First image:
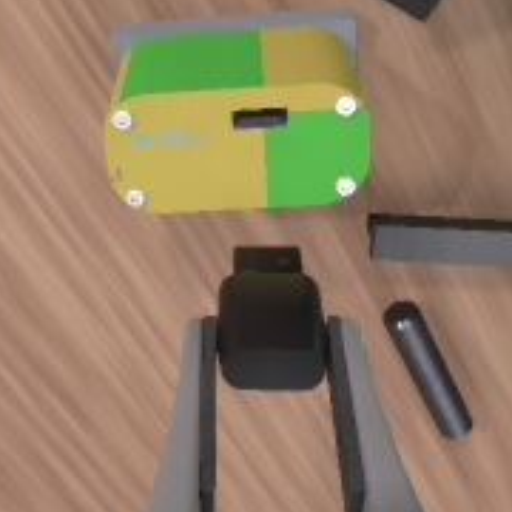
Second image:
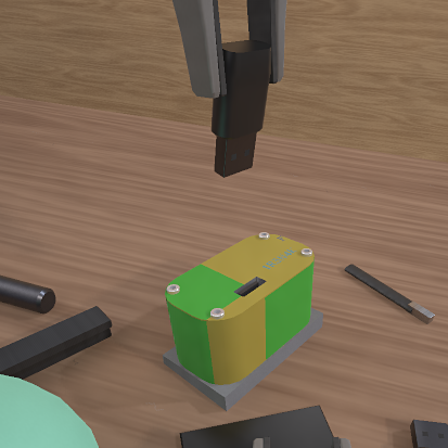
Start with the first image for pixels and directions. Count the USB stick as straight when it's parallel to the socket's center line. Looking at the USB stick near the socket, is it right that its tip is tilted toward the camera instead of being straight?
No
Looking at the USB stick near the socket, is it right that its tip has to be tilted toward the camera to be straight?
Yes
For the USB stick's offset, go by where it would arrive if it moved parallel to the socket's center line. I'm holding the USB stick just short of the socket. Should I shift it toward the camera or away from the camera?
I should shift it toward the camera.
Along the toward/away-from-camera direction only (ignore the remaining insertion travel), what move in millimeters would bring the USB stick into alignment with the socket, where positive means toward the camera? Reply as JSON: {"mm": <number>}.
{"mm": 5.3}
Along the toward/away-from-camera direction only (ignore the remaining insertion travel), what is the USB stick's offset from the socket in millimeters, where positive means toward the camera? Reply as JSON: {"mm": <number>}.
{"mm": -5.3}
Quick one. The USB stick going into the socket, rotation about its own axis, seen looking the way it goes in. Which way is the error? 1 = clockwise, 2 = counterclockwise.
1
